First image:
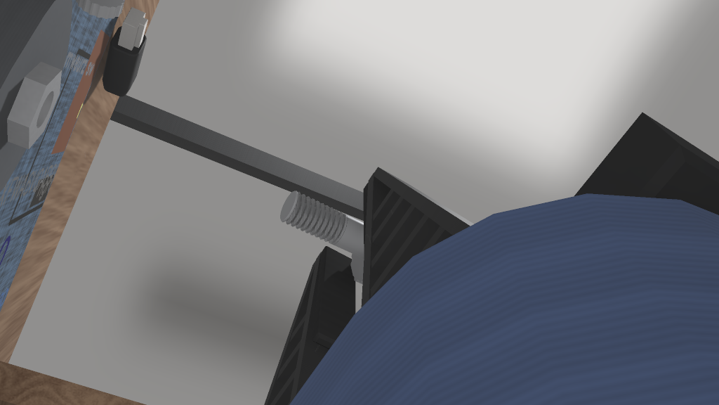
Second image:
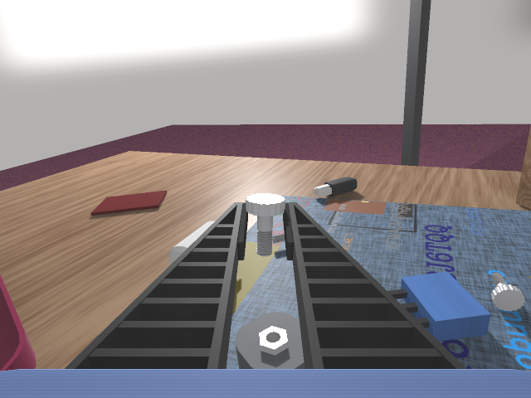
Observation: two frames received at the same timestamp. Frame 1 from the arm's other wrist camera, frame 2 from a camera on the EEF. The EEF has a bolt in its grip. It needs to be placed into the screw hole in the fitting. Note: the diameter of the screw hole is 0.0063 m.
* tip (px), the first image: [287, 205]
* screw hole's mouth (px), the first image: [45, 109]
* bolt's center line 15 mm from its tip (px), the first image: [361, 239]
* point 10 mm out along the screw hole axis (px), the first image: [108, 134]
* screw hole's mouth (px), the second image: [273, 337]
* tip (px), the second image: [264, 253]
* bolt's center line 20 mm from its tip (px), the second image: [265, 203]
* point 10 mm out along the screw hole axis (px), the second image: [271, 318]
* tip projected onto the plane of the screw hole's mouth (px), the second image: [273, 337]
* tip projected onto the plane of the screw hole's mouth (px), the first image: [45, 110]
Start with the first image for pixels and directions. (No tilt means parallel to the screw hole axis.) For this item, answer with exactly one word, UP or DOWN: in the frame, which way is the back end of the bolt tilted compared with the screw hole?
DOWN
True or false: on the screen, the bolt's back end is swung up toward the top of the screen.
False
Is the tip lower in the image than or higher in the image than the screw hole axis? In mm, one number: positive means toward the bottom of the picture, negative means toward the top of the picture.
0.1
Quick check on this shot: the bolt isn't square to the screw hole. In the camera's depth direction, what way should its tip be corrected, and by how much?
Away from the camera, 8°
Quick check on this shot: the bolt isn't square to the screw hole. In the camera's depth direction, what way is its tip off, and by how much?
Toward the camera, 8°
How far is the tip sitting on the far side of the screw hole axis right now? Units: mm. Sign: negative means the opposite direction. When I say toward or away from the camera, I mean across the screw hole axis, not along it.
-0.1
